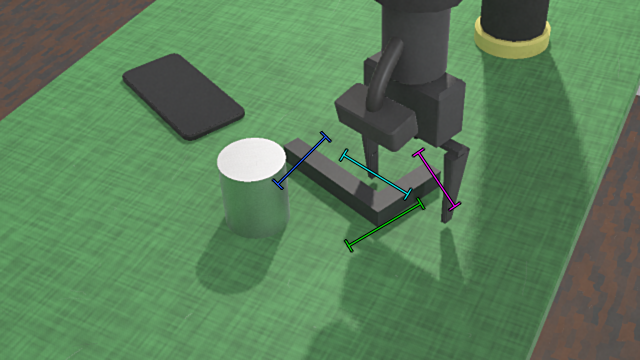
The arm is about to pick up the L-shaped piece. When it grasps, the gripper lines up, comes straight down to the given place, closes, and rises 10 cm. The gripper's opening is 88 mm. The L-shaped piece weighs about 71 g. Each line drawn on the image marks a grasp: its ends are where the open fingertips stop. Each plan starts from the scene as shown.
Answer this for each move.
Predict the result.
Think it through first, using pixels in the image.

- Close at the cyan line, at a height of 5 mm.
Open fingertips: (343, 155) and (407, 194)
Way in: a finger hits the L-shaped piece at (412, 181).
Answer: A finger hits the L-shaped piece on the way in.

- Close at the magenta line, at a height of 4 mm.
Open fingertips: (418, 152) and (454, 206)
Way in: clear.
The fingers overlap it by 16 mm from their tips.
They meet a corner or a slope.
That's too steep for friction to hold.
Answer: It slips out as the fingers close.
